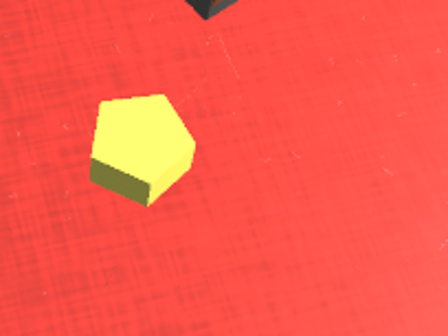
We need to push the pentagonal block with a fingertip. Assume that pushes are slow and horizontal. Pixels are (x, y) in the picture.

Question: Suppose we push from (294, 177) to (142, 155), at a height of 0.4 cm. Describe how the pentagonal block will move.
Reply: It slides along with almost no turn.
